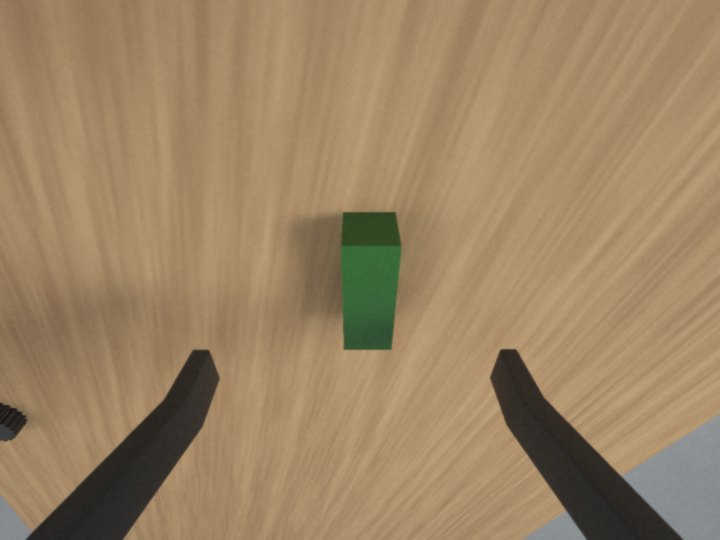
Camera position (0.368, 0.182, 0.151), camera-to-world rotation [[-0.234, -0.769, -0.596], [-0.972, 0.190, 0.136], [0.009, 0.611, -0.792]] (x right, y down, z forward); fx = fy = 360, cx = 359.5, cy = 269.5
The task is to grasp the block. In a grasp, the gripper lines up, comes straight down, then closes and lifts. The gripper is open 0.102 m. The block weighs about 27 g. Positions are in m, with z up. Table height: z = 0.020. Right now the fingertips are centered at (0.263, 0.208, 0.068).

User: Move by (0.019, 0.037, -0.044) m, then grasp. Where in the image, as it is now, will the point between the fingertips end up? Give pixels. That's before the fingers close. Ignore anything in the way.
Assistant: (264, 271)

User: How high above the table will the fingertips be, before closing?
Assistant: 0.004 m

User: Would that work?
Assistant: No

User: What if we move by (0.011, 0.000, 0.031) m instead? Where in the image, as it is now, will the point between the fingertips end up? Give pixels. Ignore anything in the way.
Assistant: (345, 430)

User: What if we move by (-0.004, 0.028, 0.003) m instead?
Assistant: (284, 390)

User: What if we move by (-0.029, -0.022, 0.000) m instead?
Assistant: (425, 399)

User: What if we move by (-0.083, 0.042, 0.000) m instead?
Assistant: (315, 475)

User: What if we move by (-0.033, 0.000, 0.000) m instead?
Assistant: (374, 412)

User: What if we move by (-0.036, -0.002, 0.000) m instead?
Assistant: (380, 415)

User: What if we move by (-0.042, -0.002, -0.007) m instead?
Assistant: (381, 408)
